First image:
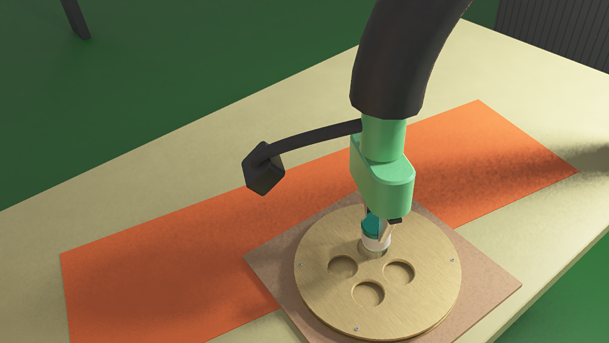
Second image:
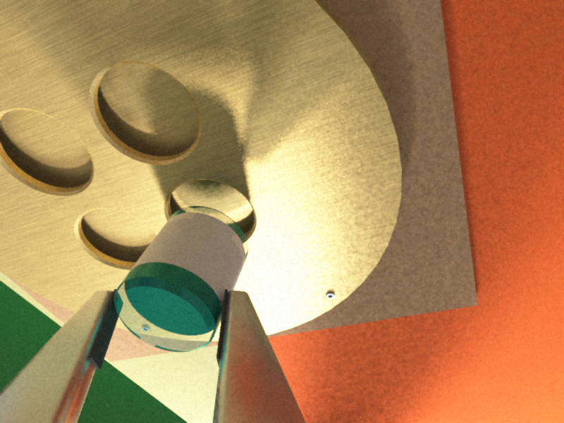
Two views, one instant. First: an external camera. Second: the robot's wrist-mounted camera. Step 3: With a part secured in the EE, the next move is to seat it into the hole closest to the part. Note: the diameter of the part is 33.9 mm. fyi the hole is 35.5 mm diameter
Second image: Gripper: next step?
Tilt the part's tail end 9° right and 3° to the far side, pivoting on its leading end. Shift the part 1.9 mm left and 4.6 mm to the near side. Then guide it straight in.
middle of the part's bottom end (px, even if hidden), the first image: (376, 241)
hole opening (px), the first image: (372, 246)
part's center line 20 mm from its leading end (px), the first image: (375, 233)
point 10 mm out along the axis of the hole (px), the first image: (372, 241)
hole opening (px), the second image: (210, 217)
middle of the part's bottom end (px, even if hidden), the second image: (208, 238)
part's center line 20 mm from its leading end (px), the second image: (189, 273)
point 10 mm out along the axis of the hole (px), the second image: (205, 234)
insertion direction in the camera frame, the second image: [0.07, -0.64, 0.76]
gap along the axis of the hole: 7.4 mm
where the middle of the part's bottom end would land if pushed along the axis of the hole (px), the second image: (212, 226)
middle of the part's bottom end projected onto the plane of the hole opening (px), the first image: (376, 245)
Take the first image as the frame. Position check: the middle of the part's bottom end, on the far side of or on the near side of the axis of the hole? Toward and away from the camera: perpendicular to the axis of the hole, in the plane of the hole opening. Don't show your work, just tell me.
far side
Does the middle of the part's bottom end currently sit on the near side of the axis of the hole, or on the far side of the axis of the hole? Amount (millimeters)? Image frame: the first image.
2.1 mm to the far side
